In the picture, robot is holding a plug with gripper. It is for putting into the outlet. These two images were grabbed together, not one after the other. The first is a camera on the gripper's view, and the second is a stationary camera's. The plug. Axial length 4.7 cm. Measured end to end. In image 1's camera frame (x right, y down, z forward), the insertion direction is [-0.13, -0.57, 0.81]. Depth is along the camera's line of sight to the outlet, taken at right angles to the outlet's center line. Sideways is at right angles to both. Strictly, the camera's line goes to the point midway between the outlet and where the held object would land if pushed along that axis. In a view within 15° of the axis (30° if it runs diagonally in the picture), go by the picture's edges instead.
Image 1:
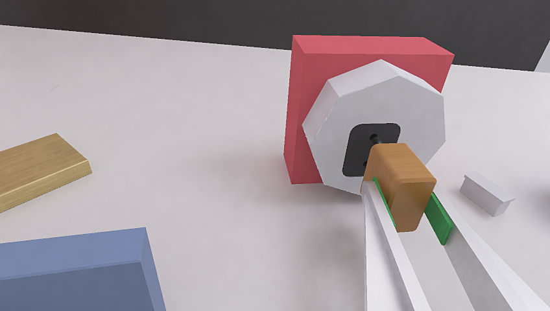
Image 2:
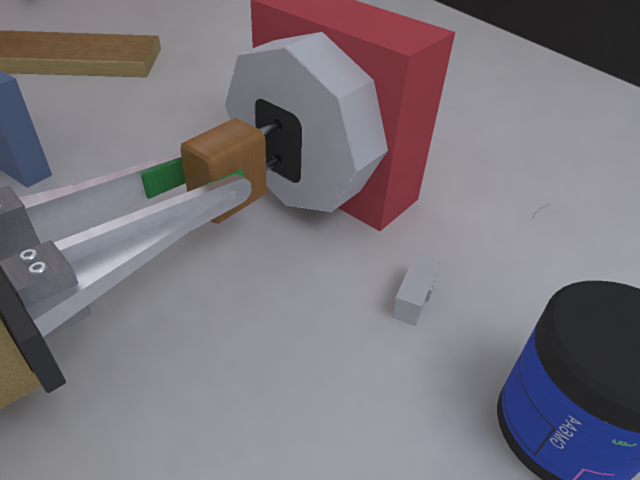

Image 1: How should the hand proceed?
It's lined up and straight, so guide it straight in.

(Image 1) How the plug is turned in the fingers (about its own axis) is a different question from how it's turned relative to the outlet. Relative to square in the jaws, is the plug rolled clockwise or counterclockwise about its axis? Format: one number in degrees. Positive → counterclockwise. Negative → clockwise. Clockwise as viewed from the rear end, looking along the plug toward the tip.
-3

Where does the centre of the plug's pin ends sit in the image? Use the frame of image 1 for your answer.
(371, 153)

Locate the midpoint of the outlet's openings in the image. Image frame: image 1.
(370, 151)

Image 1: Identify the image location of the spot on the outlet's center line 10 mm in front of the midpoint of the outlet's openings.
(376, 161)

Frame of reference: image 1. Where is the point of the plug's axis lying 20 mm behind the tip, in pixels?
(385, 174)

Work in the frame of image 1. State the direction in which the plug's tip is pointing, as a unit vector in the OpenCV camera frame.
[-0.13, -0.57, 0.81]

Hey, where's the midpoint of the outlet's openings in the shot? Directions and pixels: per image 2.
(277, 142)

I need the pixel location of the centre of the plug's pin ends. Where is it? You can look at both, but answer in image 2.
(275, 143)

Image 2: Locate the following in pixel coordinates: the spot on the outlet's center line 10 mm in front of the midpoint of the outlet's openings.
(263, 150)

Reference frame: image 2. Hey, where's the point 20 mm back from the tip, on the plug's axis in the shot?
(244, 160)

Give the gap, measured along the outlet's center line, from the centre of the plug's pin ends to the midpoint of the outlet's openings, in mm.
2.0

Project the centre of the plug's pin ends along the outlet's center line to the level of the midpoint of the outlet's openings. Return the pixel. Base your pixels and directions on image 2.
(278, 142)

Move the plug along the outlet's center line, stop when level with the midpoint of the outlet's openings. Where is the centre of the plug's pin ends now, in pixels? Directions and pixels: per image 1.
(370, 151)
